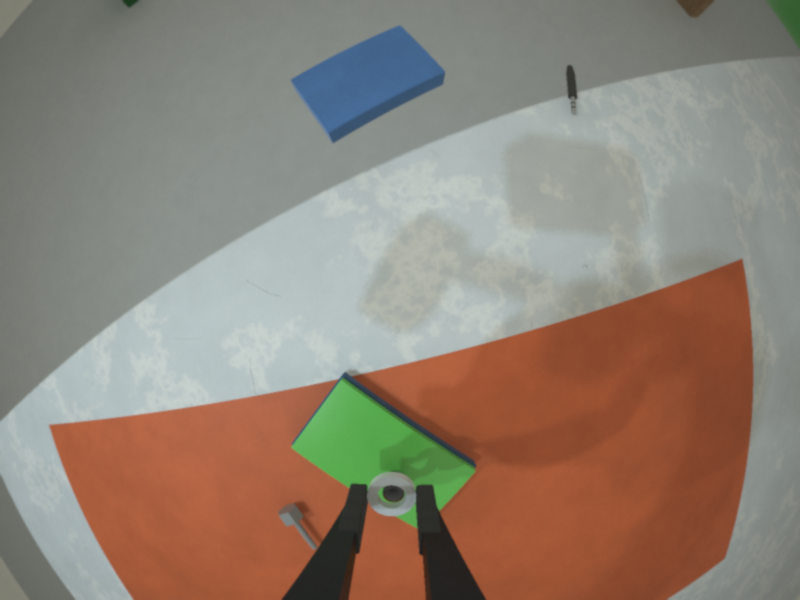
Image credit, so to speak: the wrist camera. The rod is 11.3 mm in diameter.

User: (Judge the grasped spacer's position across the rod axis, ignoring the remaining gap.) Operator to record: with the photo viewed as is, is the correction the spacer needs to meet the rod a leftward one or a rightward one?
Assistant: Rightward
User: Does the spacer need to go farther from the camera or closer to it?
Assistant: Farther from the camera, by 7.1 mm.
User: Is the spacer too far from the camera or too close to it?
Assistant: Too close to the camera, by 7.1 mm.
